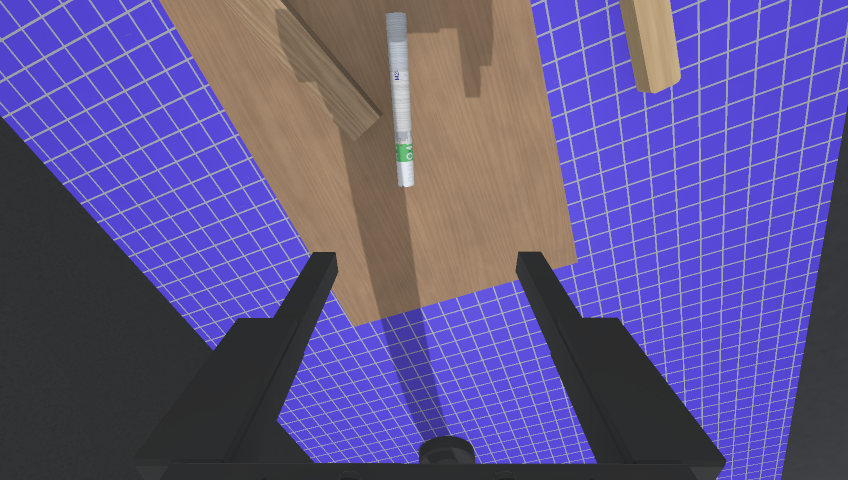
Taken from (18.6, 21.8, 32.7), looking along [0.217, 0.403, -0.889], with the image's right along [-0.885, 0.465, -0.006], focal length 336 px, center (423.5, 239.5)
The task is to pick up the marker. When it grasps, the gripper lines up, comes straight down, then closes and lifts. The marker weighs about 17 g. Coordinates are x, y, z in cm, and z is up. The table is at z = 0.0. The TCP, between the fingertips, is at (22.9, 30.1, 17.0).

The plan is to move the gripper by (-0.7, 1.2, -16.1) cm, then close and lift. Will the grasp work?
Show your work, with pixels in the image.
Open fingertips: (389, 183) and (488, 183)
Their height above the table: 0.9 cm
Way in: clear.
The fingers overlap it by 0.7 cm from their tips.
They meet a corner or a slope.
That's too steep for friction to hold.
Answer: No.

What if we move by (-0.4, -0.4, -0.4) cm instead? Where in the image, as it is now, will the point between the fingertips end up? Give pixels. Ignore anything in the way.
(430, 248)

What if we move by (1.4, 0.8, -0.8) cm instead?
(411, 274)

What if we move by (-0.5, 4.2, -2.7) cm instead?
(462, 286)

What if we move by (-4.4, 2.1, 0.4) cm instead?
(519, 262)
